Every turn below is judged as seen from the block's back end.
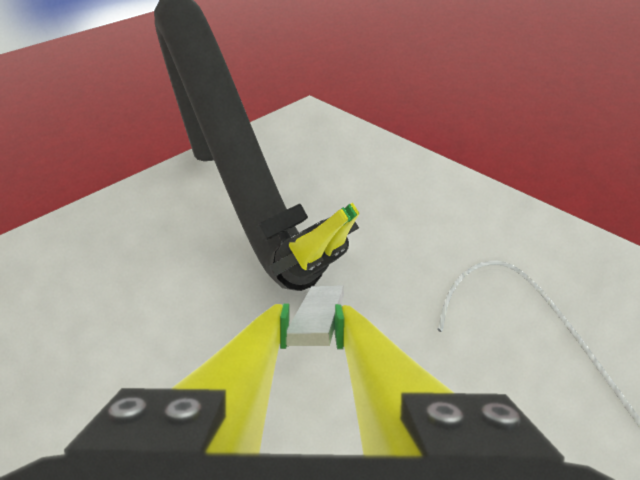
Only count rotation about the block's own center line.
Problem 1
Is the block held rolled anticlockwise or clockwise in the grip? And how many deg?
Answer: Anticlockwise, 6°

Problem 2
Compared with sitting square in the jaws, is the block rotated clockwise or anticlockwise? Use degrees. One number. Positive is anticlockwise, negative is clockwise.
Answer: 6
